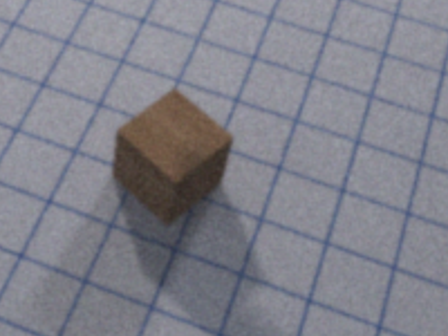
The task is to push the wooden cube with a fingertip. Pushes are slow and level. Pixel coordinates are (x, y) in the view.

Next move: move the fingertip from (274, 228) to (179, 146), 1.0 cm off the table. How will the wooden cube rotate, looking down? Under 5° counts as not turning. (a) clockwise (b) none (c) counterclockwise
c
